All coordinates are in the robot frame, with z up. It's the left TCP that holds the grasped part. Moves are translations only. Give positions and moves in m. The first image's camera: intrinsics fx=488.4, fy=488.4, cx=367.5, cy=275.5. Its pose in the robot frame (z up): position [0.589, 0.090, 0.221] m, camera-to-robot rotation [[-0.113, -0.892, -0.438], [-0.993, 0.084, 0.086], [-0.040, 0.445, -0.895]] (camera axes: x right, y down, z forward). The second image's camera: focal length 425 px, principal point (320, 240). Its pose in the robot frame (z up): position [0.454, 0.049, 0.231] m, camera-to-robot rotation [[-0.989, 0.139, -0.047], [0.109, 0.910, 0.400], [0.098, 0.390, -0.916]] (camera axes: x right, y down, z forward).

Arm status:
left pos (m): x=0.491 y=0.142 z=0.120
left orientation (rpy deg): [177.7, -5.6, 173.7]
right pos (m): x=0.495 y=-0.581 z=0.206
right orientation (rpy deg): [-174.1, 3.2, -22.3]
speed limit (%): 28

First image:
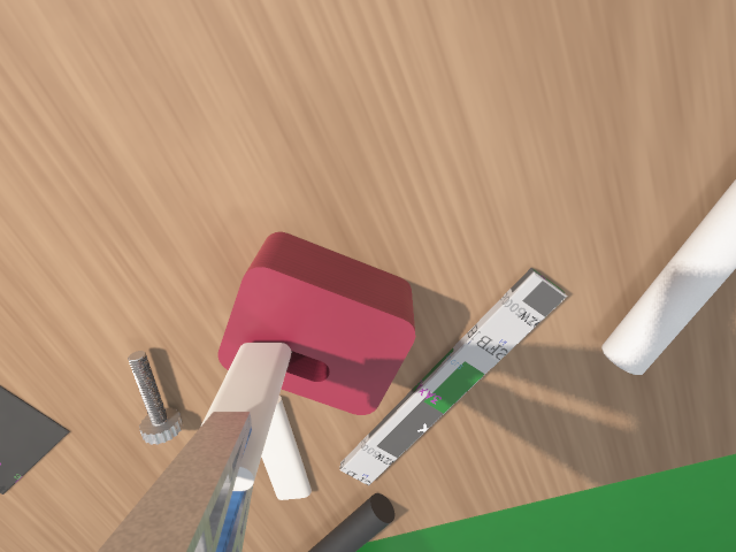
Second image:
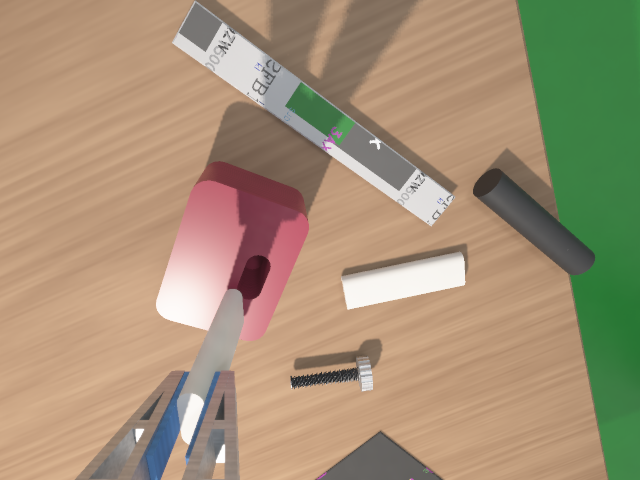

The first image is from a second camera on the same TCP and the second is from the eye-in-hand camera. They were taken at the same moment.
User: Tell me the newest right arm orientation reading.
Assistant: [-174.1, 3.2, -22.3]
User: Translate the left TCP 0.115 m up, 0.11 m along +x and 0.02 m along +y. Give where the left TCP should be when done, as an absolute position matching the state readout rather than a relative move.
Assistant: x=0.601 y=0.162 z=0.235
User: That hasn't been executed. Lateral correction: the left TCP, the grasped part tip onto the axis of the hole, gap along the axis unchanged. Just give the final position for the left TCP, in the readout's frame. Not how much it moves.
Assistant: x=0.481 y=0.130 z=0.120
